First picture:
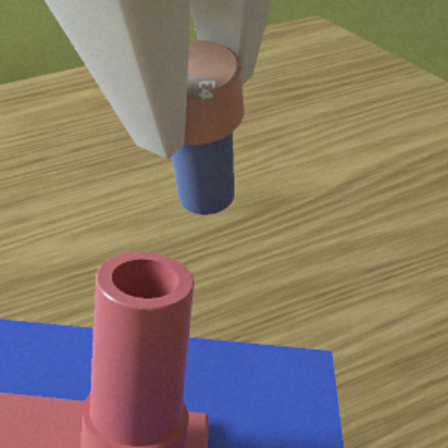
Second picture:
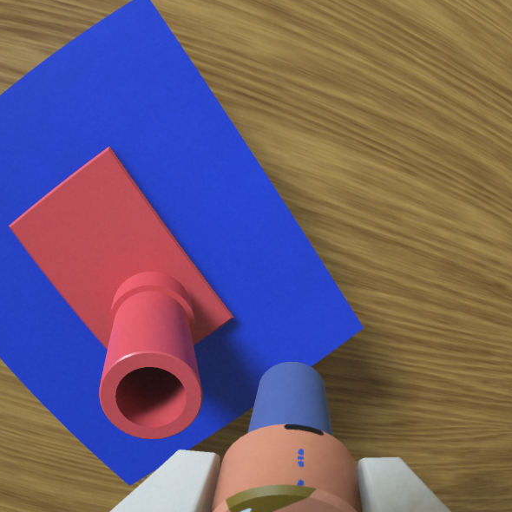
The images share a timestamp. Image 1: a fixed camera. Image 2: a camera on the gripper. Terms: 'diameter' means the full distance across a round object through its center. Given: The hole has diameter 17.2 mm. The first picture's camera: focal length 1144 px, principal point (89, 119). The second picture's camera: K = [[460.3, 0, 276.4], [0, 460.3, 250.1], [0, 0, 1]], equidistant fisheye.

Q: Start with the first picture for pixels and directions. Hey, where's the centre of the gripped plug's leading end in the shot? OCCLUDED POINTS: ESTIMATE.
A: (206, 194)
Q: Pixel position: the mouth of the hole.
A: (144, 278)
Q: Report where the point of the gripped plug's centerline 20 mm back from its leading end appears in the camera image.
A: (201, 141)
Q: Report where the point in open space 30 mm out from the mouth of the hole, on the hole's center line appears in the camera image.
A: (151, 177)
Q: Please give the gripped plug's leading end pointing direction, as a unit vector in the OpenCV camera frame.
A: [0.14, 0.75, 0.65]
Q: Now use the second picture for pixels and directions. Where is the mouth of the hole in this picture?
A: (150, 398)
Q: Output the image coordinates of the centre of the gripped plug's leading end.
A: (291, 390)
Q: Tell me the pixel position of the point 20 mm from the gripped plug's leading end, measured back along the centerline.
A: (289, 443)
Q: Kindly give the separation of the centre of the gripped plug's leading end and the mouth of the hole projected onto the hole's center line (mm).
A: 9
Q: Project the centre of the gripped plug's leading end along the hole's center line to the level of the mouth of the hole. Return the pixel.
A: (281, 372)
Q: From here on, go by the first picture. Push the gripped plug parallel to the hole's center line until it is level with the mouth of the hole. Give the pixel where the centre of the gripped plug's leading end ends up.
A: (204, 222)
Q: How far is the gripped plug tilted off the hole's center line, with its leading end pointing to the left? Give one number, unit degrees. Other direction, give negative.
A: -8.5
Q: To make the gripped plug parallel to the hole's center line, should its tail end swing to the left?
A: no
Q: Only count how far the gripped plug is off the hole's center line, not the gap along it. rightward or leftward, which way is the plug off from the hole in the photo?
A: rightward
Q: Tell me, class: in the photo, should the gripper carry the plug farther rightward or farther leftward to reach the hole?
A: It should carry it farther leftward.
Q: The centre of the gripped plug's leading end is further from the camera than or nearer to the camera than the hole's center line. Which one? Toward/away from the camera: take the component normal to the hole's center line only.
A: further
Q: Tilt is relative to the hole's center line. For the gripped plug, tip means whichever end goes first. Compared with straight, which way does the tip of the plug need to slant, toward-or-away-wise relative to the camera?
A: Toward the camera
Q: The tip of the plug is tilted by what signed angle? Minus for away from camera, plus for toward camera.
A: -14.6°
